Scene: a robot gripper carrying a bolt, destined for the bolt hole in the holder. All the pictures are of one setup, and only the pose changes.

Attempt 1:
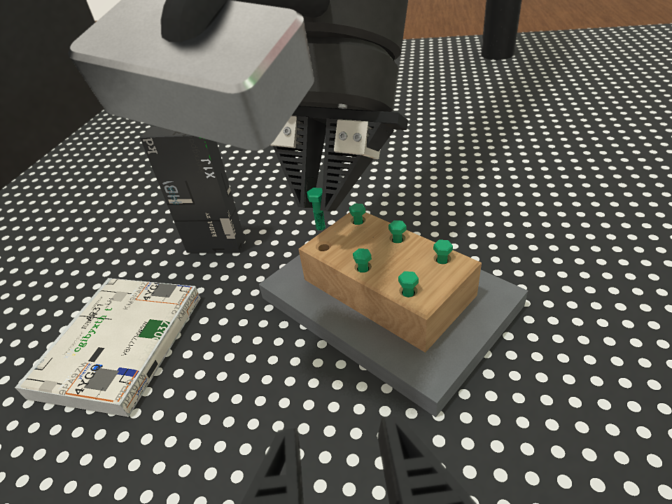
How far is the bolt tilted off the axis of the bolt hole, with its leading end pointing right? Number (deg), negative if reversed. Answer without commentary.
-0.3
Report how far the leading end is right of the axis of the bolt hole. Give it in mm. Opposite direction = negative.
0
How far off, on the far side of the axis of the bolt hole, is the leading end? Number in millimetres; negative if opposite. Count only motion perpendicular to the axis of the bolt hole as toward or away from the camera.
0
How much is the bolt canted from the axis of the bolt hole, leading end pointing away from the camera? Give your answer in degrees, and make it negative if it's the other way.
-0.1
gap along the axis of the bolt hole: 14 mm

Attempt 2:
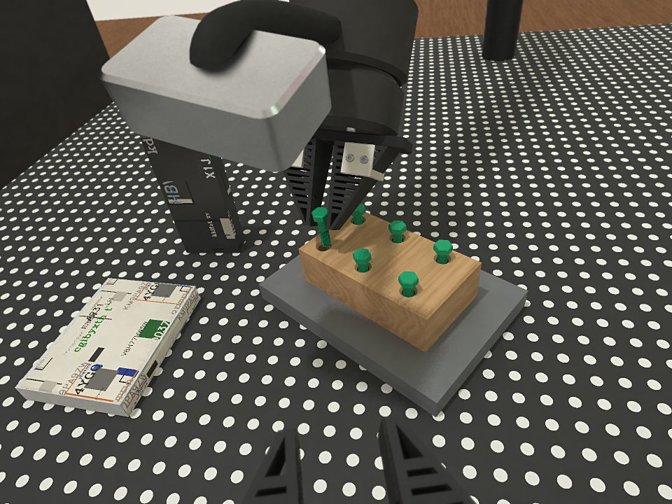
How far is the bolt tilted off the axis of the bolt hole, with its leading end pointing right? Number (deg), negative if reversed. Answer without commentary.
2.4
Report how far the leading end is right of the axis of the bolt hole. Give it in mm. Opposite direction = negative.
2
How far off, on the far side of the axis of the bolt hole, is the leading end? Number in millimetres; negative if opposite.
-2
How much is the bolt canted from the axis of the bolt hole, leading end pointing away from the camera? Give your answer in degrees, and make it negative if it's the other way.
2.6
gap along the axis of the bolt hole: 2 mm

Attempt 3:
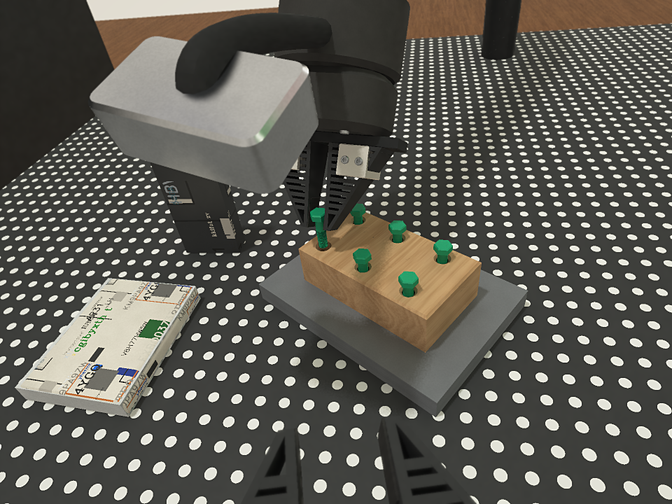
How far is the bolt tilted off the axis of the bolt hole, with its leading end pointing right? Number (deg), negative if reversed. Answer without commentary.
0.0
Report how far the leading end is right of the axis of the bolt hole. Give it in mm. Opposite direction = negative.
0
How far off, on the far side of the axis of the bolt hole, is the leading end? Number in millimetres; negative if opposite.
0
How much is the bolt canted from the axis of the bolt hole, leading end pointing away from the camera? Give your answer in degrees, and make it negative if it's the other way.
0.0
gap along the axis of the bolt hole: 1 mm

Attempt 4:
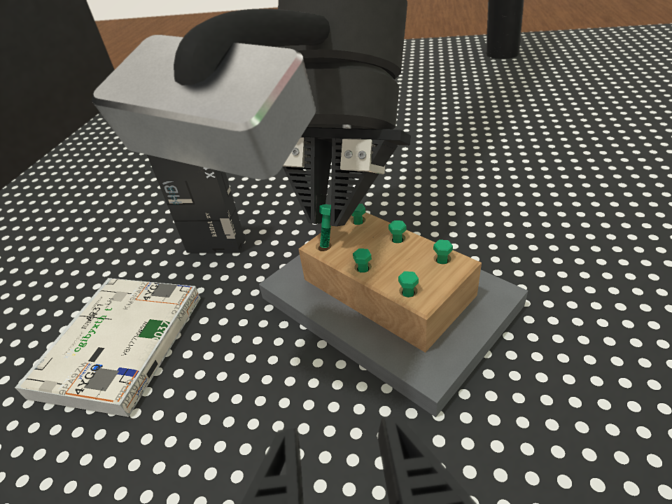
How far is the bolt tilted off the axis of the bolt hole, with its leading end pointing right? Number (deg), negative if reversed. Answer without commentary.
-12.9
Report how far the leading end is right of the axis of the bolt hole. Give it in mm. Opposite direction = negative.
1
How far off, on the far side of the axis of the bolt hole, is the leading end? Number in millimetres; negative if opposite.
-2
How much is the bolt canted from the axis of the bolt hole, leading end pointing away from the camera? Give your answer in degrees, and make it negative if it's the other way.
-17.5
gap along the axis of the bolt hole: 1 mm

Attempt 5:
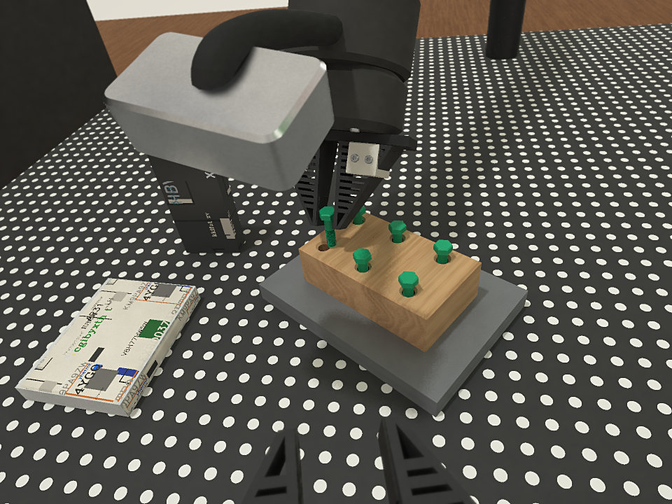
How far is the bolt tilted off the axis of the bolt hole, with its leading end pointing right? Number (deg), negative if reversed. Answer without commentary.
0.0
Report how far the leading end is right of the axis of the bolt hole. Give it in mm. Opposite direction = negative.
5
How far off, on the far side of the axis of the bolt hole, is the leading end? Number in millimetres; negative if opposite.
-1
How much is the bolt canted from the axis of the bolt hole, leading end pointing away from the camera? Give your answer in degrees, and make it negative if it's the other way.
0.0
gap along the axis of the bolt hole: 1 mm

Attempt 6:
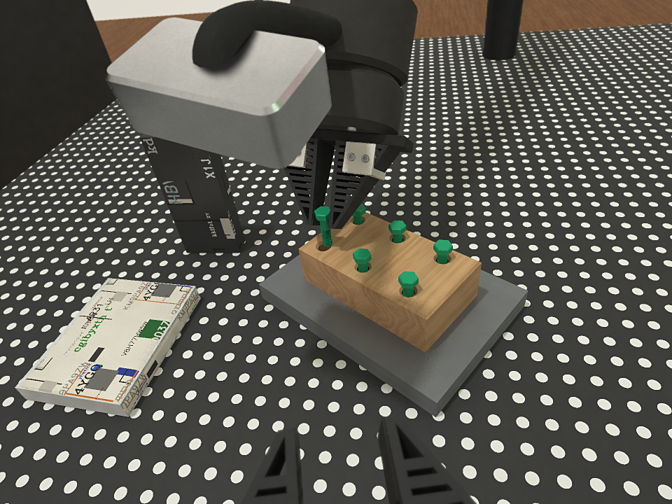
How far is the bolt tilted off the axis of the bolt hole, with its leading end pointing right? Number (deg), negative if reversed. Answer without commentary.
0.4
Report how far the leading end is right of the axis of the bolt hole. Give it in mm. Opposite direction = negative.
3
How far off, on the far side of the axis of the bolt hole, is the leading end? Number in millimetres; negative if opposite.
0
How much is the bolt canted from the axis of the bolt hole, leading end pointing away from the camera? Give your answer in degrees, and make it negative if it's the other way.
1.2
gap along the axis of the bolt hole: 1 mm

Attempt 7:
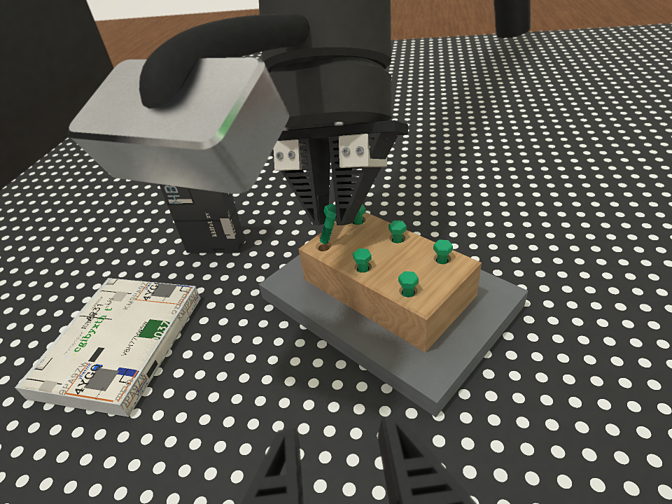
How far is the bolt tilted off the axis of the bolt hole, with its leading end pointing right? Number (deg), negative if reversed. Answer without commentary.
-19.4
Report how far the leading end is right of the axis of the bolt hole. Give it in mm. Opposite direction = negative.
1
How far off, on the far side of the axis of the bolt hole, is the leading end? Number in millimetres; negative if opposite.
1
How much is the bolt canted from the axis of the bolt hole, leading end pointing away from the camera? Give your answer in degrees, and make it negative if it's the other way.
2.9
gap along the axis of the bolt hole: 3 mm

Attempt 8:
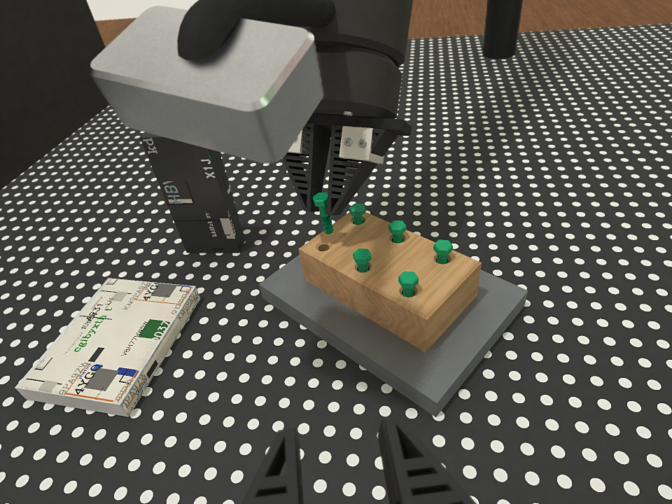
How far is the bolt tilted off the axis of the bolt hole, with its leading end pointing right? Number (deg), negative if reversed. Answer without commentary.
4.5
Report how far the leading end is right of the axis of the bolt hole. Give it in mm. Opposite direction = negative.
5
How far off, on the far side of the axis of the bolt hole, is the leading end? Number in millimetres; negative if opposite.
2
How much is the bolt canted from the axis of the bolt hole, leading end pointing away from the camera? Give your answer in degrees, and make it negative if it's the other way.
-1.9
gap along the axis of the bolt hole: 9 mm
